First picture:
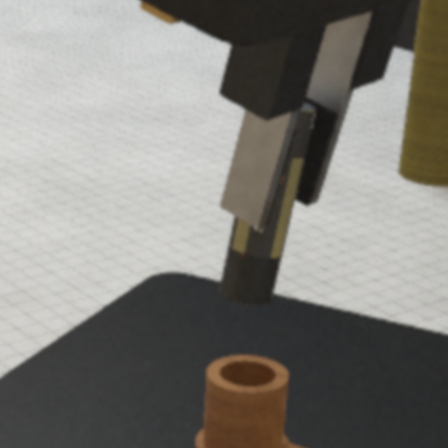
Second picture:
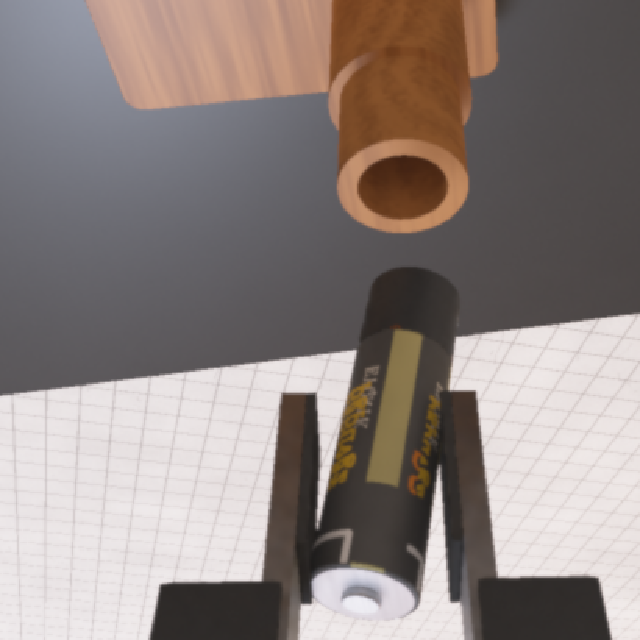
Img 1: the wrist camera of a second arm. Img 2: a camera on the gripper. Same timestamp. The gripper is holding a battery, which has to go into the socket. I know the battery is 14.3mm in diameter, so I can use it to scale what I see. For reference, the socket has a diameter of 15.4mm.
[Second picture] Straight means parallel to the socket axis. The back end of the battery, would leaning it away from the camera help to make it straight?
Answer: Yes
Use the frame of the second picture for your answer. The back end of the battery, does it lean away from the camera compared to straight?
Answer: No
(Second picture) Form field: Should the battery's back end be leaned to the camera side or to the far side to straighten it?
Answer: The back end should be leaned 3.7° to the far side.
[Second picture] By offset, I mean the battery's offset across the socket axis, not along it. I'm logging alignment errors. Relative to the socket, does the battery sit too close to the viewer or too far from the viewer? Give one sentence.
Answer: It sits too far from the viewer.
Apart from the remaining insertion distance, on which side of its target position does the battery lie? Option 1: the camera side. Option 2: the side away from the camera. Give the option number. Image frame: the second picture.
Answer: 2
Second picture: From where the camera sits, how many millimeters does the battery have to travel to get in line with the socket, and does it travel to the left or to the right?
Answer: 1.4 mm, to the left
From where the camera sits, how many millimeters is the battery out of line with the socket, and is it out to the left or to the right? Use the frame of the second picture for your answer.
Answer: 1.4 mm, to the right
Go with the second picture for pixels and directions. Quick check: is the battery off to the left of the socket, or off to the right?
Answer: It's off to the right.
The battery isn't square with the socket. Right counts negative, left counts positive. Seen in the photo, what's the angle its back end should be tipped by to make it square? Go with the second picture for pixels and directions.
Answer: -9.1°
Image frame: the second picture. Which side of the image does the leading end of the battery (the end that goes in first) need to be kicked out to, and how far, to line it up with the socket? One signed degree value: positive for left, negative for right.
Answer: 9.1°
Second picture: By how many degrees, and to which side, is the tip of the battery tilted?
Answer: 9.1° to the right
